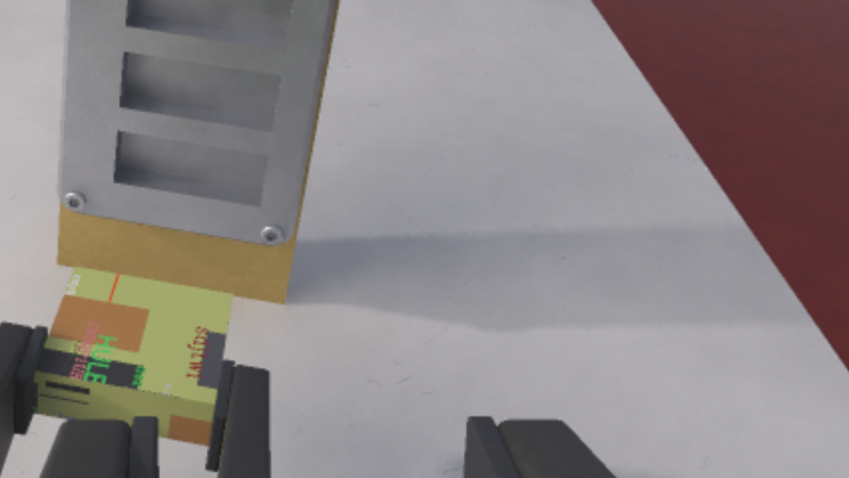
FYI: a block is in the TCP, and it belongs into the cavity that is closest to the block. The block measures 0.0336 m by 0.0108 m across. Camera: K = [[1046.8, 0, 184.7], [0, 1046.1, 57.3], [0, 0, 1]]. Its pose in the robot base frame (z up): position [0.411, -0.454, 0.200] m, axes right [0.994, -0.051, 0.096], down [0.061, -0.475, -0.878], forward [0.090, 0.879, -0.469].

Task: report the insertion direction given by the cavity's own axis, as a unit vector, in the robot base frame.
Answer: [0.20, 0.98, 0.00]
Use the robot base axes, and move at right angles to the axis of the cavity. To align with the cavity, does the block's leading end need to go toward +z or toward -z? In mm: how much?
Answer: -z, 2.0 mm
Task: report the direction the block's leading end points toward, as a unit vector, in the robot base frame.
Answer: [0.20, 0.98, 0.00]
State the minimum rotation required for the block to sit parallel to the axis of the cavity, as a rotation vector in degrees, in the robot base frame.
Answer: [0, 0, 0]
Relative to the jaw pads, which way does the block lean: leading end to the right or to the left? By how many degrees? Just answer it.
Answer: 0°
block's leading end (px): (151, 300)
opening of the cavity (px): (189, 169)
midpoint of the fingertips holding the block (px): (132, 369)
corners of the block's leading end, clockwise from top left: (74, 266), (233, 294), (227, 333), (72, 305)
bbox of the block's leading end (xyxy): [72, 266, 233, 333]
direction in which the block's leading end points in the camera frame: [0.15, -0.45, 0.88]
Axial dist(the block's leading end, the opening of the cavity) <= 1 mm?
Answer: no
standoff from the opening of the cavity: 53.6 mm
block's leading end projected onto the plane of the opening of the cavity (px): (188, 162)
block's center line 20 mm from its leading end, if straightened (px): (133, 367)
